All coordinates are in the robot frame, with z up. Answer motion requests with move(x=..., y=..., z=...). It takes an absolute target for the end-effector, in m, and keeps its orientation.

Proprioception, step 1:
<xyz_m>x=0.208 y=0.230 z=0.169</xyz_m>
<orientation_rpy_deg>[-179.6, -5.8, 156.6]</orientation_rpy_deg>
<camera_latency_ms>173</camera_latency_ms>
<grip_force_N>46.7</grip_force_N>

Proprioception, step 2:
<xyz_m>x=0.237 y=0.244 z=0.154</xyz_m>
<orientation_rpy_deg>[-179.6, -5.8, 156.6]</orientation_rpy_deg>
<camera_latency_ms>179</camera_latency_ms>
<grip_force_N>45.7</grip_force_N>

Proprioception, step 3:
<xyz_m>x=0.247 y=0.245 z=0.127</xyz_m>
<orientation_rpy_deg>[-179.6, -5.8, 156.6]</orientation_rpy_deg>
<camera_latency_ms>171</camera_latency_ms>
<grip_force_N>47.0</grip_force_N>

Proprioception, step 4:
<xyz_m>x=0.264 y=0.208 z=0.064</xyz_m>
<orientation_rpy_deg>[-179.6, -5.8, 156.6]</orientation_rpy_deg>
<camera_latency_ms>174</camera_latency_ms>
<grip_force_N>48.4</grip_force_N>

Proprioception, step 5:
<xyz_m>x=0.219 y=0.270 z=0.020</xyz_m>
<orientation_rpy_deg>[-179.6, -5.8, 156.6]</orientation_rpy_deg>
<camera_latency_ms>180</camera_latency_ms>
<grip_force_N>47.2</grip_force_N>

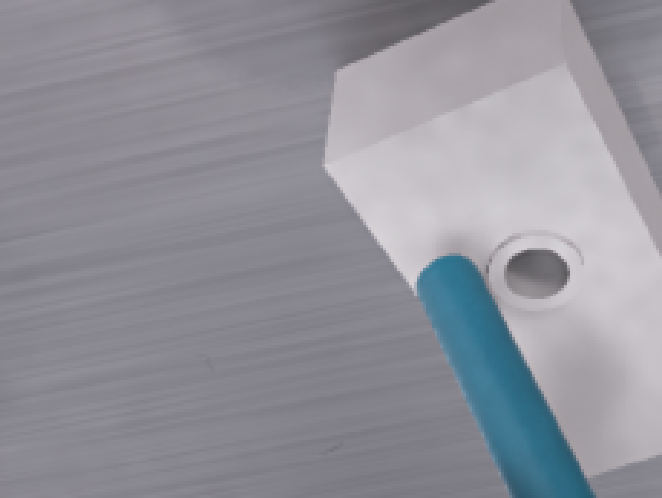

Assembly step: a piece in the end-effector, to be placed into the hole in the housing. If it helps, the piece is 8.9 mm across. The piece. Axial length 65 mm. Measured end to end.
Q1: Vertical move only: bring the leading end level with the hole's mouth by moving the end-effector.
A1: move(x=0.219, y=0.270, z=0.007)

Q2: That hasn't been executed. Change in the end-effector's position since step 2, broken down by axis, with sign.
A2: x=-0.018 y=0.026 z=-0.134
